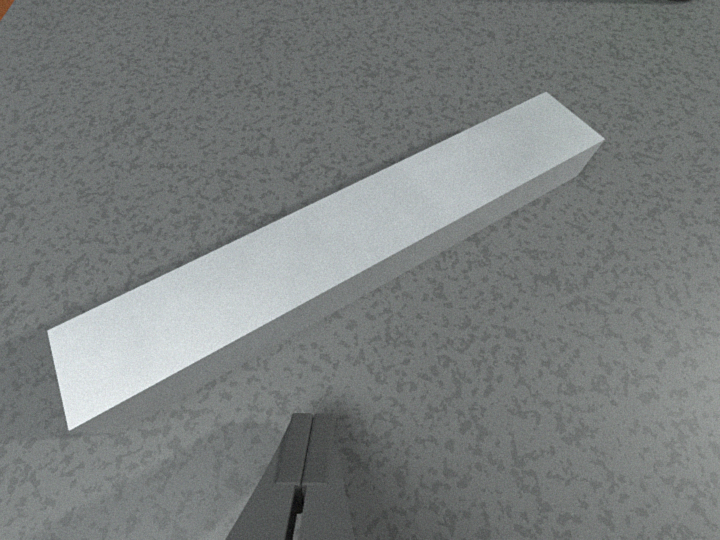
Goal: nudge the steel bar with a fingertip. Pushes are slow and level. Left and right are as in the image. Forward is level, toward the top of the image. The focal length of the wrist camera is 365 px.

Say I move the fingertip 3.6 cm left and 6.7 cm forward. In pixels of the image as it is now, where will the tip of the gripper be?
(242, 264)

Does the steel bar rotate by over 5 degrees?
Yes.
